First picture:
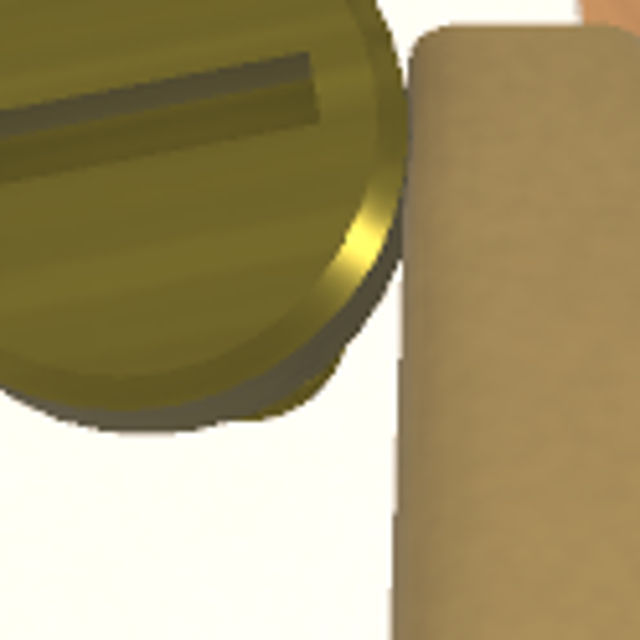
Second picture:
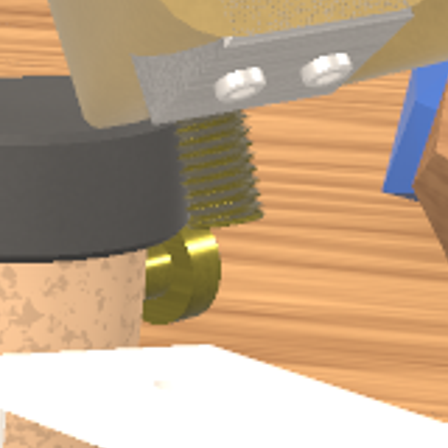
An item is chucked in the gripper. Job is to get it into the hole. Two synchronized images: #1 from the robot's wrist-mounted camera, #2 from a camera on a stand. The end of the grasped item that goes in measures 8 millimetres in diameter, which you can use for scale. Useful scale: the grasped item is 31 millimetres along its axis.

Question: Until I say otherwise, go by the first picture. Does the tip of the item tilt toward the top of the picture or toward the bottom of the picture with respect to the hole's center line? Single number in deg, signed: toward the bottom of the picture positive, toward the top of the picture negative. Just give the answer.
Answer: 9
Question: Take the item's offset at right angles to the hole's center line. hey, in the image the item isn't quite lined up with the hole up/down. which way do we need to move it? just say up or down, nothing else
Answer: up
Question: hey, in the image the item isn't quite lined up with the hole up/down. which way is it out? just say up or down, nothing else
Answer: down
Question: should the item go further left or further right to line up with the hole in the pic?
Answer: further right
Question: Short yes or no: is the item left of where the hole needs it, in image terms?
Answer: Yes
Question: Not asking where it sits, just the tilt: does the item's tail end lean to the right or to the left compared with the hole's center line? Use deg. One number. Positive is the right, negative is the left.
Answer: -11
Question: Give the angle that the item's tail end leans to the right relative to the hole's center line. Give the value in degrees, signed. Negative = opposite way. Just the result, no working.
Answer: -11
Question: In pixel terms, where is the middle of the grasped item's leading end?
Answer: (247, 318)
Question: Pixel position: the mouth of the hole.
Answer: (224, 210)
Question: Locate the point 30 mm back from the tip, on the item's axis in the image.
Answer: (130, 134)
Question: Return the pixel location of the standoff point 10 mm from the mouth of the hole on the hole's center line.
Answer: (247, 201)
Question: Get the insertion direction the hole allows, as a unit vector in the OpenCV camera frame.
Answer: [-0.18, 0.03, 0.98]
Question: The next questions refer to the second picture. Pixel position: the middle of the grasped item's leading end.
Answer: (226, 222)
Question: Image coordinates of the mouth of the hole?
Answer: (193, 387)
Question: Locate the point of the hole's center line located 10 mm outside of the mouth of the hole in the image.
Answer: (203, 290)
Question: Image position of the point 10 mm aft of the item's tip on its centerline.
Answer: (211, 123)
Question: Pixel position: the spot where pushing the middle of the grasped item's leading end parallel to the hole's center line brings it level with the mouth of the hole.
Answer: (207, 397)
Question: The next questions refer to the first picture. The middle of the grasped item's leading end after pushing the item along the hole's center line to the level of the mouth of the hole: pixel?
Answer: (207, 319)
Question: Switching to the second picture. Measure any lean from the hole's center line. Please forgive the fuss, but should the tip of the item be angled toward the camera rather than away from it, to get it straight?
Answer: No
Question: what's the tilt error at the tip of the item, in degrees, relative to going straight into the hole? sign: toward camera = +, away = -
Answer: +3°
